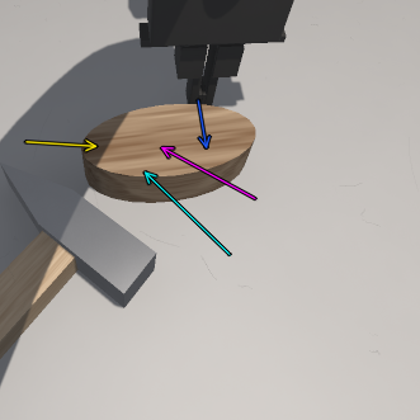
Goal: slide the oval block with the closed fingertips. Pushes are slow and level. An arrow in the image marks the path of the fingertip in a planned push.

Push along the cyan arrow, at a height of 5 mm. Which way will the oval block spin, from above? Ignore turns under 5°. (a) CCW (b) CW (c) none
b
